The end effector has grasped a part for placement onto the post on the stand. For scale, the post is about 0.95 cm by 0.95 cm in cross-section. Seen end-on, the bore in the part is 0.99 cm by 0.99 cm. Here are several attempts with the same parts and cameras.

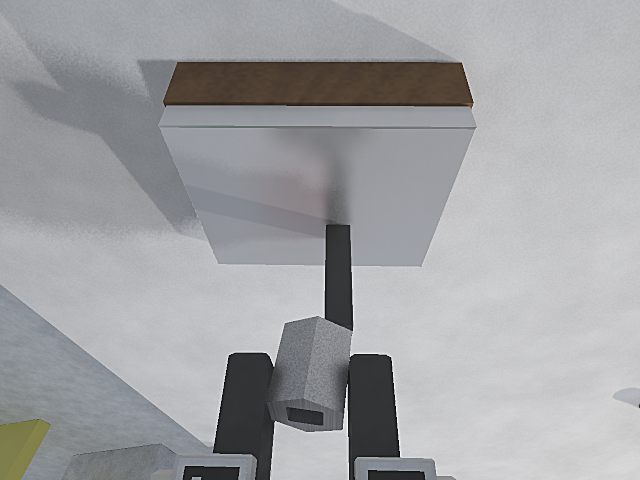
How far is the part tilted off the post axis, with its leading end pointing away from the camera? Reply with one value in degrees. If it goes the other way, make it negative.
10
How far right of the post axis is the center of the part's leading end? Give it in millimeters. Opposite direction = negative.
-6.4
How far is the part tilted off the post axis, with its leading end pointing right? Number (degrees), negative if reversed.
7
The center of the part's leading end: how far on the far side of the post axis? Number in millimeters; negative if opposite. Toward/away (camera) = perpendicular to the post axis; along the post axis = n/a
-7.4

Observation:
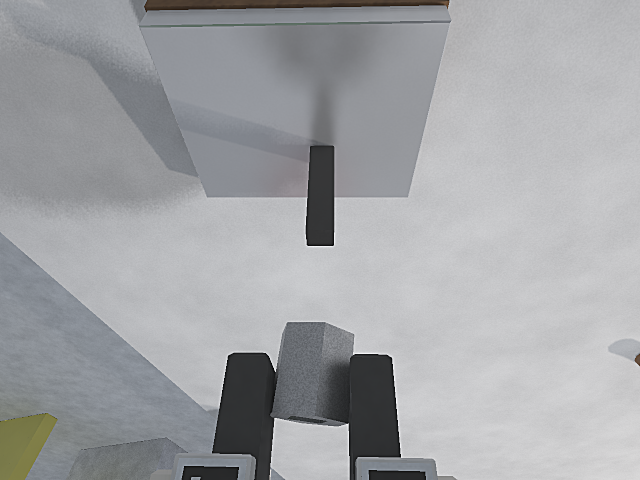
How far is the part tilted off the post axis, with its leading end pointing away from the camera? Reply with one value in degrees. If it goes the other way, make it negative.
-4
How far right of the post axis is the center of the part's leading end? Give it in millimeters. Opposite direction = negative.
-0.1
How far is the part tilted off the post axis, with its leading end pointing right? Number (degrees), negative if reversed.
5
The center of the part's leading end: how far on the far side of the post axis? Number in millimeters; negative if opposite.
7.2

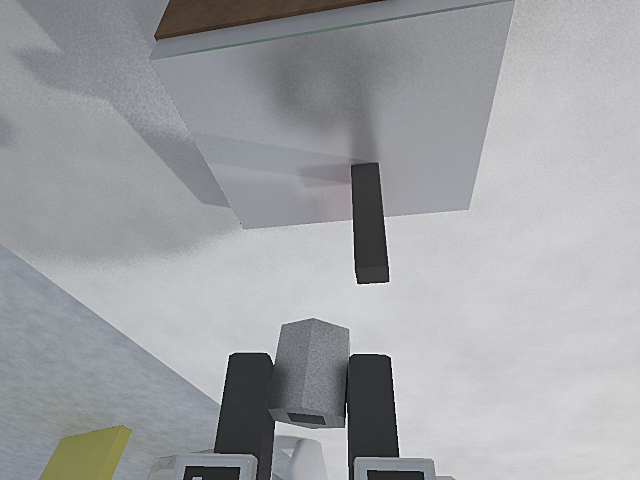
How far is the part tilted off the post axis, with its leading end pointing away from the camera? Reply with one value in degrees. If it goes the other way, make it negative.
3
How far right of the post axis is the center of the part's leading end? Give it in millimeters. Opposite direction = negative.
-16.7
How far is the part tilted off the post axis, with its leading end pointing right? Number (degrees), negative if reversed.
5
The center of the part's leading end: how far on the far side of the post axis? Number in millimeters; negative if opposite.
16.7

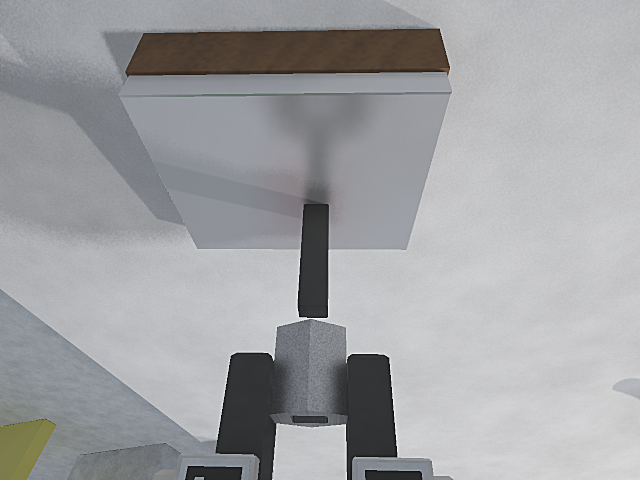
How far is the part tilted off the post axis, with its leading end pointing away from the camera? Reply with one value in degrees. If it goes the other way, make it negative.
0
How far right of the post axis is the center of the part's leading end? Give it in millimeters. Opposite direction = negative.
0.0
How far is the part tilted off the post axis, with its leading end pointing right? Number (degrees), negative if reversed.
0
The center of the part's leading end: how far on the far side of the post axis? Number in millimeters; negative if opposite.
0.0

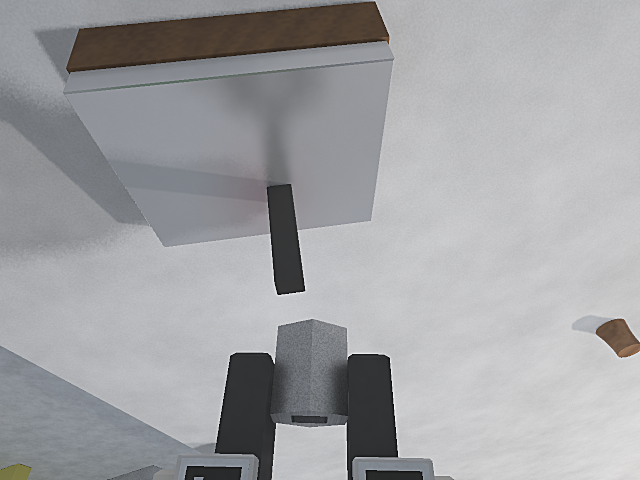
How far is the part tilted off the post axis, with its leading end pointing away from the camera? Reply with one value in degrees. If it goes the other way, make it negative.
1
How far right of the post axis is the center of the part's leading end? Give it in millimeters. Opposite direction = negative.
5.2
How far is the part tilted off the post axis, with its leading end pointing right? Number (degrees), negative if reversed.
9
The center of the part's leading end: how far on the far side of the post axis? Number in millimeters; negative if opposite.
1.6

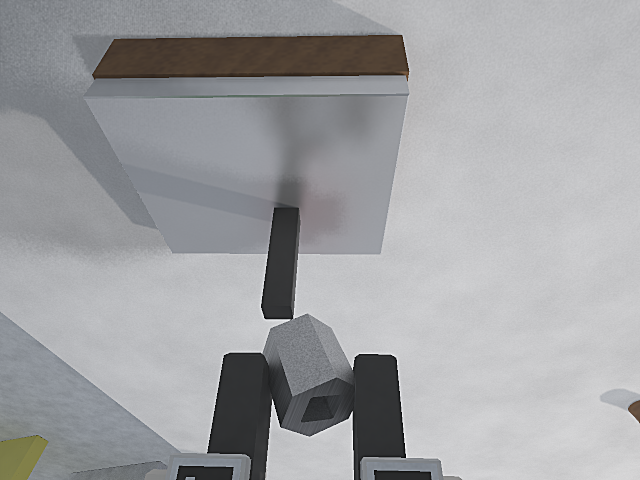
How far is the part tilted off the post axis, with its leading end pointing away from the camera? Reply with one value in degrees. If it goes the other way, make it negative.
22
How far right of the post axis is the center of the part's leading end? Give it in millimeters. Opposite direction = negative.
6.7
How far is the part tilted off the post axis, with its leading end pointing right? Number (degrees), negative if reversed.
-18
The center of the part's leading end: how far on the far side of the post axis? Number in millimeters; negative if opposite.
3.1

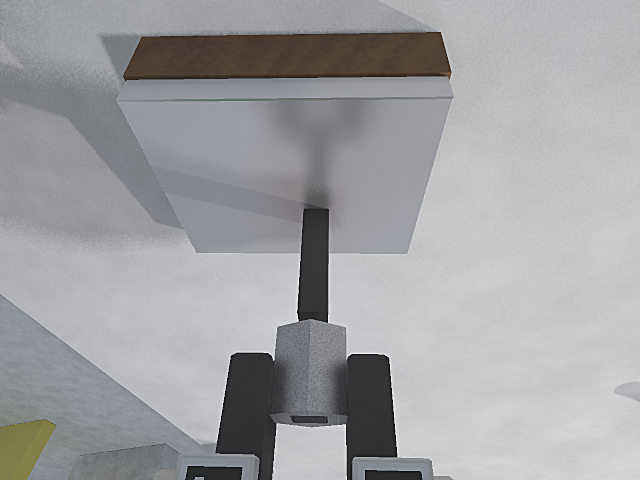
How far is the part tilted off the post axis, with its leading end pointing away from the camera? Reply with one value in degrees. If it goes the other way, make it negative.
0
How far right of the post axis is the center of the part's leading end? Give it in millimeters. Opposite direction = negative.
0.0
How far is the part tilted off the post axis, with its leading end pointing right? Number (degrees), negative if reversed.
0
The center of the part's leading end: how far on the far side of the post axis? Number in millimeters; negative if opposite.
0.0

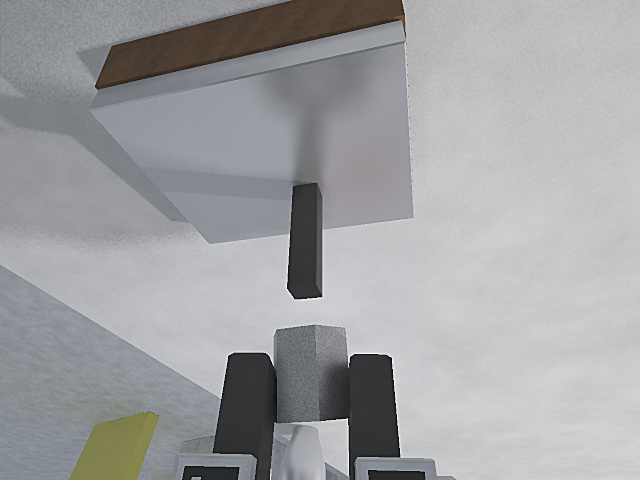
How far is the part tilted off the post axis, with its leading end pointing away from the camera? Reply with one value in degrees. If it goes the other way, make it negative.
-9
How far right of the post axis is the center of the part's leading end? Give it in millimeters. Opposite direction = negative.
1.3
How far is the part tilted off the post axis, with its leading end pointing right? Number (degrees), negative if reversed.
-4
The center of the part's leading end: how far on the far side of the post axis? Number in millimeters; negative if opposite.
1.7
